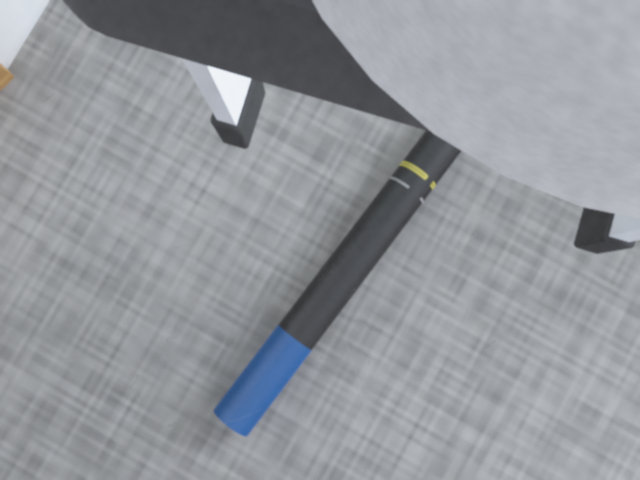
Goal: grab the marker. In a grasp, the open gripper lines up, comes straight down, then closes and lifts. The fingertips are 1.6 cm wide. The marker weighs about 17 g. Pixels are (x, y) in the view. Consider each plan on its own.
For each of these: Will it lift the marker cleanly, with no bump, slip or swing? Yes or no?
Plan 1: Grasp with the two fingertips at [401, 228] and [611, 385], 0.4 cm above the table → No
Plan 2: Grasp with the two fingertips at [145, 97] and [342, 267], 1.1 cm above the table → No
